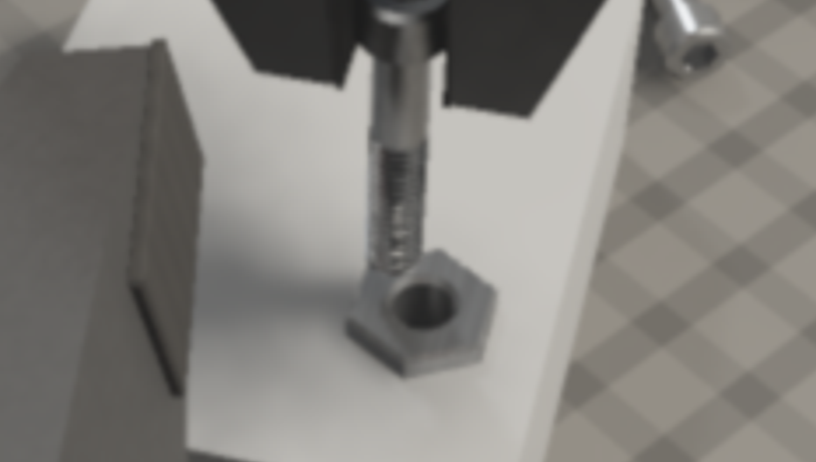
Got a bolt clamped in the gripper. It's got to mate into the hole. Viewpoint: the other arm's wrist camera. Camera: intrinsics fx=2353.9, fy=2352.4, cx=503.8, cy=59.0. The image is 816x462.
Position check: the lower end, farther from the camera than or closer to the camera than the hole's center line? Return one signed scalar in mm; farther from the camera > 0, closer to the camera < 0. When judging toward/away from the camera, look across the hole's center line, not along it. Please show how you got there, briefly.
Lower end at [393, 256], hole at [423, 302]
Gap along the axis ≈ 3.4 mm
Pushed straight in, it lands at [391, 283]
Its miss has a component of 17.0 px farther from the camera
Scale that way ≈ 8.91 px/mm
Offset = 17.0 / 8.91 = 1.9 mm
Answer: 1.9

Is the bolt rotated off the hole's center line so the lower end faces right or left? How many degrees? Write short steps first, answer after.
Lower end at [393, 256]
20 mm back along its center line: [400, 84]
If it were straight, that would be at [400, 84]
The difference has a component of 0.0 px right
At about 12.78 px/mm, that's 0.0 / 12.78 = 0.0 mm
Its upper end leans asin(0.0 / 20) = 0° that way
Answer: 0 degrees

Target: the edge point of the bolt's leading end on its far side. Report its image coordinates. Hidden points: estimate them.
[394, 235]

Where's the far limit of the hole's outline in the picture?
[424, 278]

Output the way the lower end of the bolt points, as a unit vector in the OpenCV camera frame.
[-0.06, 0.73, 0.68]

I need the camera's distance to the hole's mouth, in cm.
20.0 cm

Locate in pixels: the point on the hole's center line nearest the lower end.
[424, 275]
